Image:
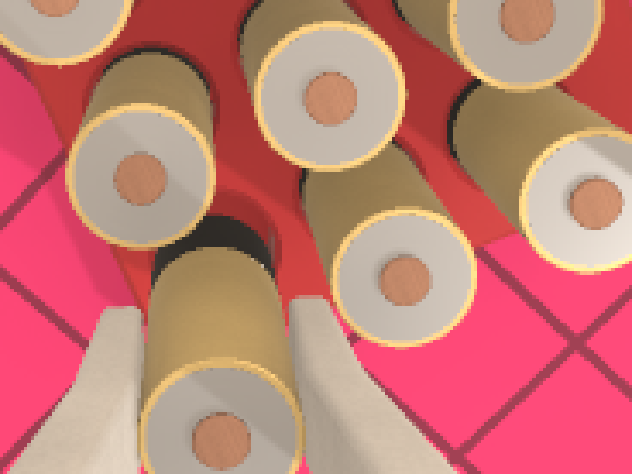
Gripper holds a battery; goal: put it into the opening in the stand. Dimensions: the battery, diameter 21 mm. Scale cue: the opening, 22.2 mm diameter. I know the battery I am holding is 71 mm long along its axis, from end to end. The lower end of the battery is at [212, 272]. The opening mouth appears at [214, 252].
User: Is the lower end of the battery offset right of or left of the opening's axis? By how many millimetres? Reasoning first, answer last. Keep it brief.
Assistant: Tip at [212, 272], opening at [214, 252]
Gap along the axis ≈ 11.6 mm
Pushed straight in, it lands at [211, 253]
Its miss has a component of 2.9 px left
Scale that way ≈ 5.51 px/mm
Offset = 2.9 / 5.51 = 0.5 mm
Answer: 0.5 mm left

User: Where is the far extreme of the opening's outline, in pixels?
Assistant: [217, 310]

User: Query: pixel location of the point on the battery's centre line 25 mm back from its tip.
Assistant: [215, 319]

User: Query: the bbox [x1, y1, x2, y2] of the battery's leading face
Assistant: [152, 214, 273, 329]

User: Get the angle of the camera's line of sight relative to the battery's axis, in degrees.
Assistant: 17

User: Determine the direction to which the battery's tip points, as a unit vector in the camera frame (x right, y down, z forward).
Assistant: [0.00, -0.27, 0.96]

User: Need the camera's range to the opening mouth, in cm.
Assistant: 24.7 cm

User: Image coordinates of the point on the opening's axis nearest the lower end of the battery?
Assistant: [215, 271]
